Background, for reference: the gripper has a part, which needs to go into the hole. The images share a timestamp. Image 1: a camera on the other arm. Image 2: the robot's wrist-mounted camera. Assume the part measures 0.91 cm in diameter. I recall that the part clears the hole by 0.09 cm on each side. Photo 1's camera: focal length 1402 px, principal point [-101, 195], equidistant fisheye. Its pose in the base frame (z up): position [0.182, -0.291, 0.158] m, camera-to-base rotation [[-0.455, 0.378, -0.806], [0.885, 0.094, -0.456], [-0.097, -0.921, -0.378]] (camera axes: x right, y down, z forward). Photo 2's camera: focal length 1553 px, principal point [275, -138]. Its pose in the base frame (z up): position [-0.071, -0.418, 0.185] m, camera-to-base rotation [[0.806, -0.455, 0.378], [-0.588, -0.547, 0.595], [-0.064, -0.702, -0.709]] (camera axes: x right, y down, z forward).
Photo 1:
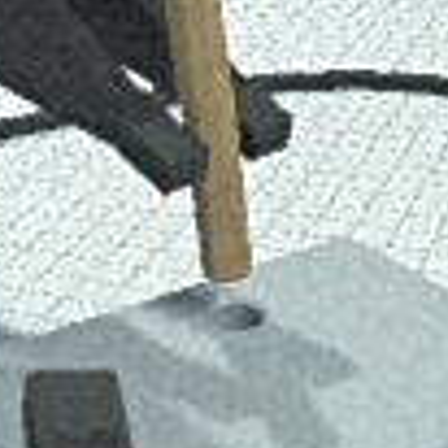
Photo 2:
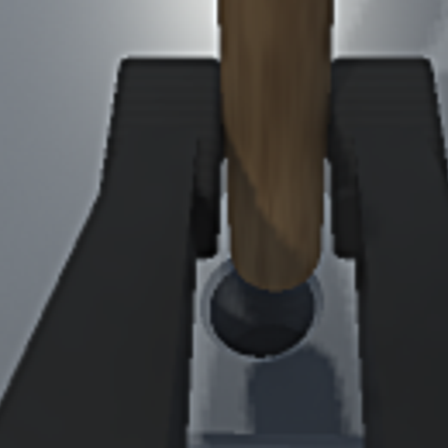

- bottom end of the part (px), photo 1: [228, 274]
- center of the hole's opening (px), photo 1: [233, 313]
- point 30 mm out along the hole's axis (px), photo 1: [233, 155]
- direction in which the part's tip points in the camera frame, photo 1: [0.19, 0.93, 0.32]
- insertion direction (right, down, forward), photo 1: [0.10, 0.92, 0.38]
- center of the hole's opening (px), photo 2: [261, 303]
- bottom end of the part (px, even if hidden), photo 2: [275, 251]
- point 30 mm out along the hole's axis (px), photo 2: [237, 134]
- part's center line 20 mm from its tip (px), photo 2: [275, 151]
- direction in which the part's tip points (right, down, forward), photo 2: [0.00, 0.64, 0.77]
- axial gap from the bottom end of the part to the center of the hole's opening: 8.7 mm
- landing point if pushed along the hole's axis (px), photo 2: [281, 295]
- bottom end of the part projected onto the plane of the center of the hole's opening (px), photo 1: [228, 318]
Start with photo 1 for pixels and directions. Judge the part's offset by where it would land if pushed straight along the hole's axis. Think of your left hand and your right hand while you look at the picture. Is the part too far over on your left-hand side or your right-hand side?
It's too far over on the left-hand side.
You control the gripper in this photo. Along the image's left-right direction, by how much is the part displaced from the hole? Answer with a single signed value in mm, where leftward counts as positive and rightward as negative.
+1.0 mm
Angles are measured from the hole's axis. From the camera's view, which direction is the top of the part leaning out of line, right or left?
Left
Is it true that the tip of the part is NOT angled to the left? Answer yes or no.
yes
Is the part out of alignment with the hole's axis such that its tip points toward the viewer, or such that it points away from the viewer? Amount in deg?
toward, 2°
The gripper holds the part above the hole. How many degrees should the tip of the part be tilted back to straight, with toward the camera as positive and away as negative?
-2°
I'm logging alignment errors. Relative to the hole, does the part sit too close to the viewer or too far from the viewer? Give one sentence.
It sits too close to the viewer.
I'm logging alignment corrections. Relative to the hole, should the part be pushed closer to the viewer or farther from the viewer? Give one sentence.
It should be pushed farther from the viewer.
